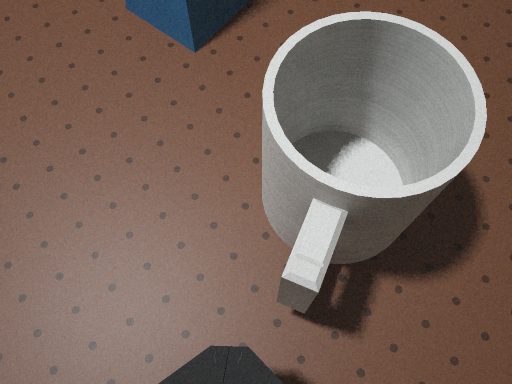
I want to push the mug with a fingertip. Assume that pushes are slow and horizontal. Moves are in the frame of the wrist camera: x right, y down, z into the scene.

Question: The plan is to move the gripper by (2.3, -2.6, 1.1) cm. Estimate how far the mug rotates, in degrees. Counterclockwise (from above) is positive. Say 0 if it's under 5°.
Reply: 0

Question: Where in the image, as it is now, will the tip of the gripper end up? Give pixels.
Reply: (299, 266)
